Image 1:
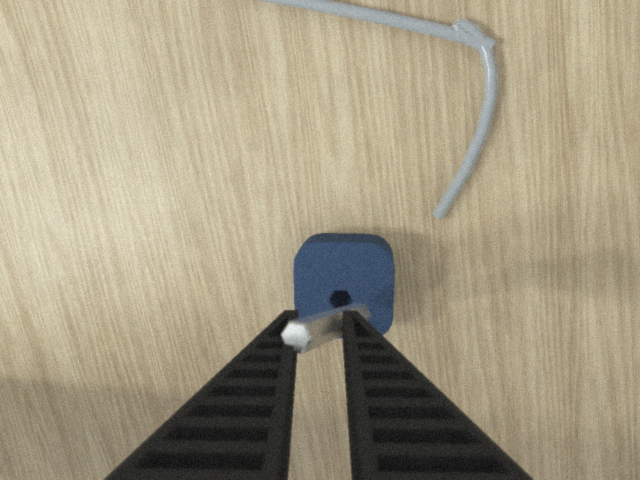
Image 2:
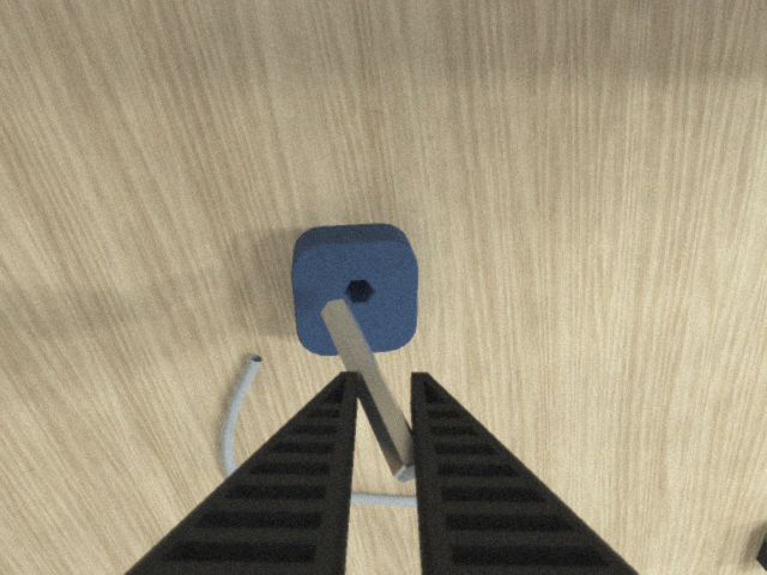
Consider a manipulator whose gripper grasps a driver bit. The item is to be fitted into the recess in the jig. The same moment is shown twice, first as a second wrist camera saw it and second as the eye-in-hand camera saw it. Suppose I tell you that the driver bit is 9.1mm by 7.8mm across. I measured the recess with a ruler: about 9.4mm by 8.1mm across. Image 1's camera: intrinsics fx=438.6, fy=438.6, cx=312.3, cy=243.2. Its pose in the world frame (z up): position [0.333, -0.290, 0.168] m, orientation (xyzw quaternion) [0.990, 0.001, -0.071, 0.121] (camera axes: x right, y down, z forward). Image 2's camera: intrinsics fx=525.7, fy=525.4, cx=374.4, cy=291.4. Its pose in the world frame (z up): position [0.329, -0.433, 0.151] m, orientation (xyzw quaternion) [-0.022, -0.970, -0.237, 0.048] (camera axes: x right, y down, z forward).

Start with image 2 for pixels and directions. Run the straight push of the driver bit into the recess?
No. Tilt the driver bit's rear end 14.3 degrees to the left and 16.8 degrees toward the viewer, pivoting on its tip. Shift the driver bit 8 mm to the right and 1 mm away from the viewer. Then push it straight in.
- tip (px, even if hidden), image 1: [360, 313]
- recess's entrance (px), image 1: [340, 300]
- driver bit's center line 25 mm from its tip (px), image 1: [337, 322]
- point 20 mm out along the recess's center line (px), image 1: [336, 320]
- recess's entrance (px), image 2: [359, 292]
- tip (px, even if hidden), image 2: [334, 308]
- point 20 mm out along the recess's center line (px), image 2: [364, 324]
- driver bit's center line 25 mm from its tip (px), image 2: [363, 370]
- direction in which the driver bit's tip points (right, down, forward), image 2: [-0.36, -0.64, 0.68]
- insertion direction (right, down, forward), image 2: [-0.10, -0.46, 0.88]
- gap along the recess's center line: 11 mm
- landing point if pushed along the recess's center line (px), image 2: [333, 291]
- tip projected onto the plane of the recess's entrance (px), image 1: [361, 303]
